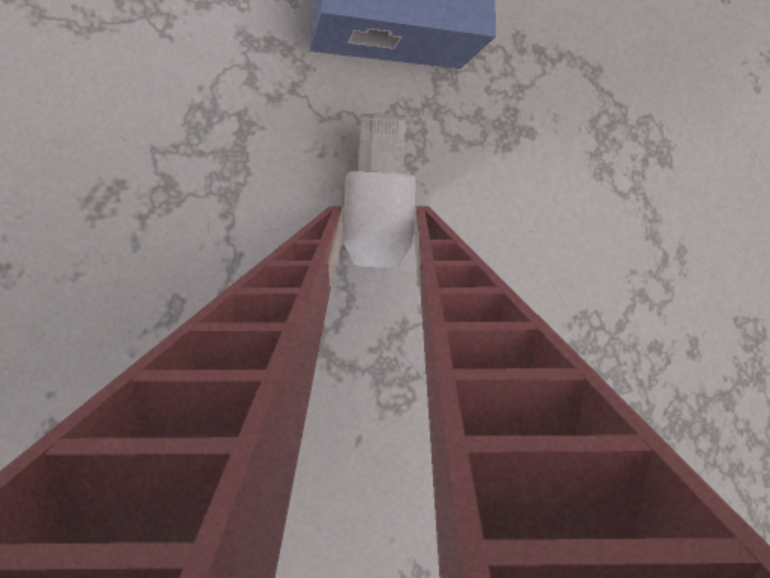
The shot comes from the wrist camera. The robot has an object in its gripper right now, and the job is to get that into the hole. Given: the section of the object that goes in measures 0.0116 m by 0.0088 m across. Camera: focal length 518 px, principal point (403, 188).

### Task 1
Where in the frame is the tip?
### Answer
(384, 116)

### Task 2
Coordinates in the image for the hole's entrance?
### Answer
(374, 39)

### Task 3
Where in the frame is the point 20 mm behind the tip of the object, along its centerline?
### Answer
(380, 193)

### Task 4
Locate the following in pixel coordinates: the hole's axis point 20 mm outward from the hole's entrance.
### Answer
(374, 112)

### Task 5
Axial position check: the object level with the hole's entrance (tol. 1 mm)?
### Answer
no

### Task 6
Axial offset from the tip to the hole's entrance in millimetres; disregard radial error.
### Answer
21 mm

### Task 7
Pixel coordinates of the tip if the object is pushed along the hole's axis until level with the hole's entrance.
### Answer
(384, 39)

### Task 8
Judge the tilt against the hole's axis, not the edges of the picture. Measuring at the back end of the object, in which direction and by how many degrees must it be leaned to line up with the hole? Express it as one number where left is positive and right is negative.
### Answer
-2.6°

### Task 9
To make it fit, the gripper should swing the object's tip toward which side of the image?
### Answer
Left

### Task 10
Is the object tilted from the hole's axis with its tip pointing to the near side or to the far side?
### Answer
near side

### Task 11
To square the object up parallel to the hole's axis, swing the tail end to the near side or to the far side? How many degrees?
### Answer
6.5° to the near side

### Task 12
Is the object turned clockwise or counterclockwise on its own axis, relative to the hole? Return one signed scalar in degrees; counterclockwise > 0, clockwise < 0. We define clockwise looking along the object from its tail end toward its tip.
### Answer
16.2
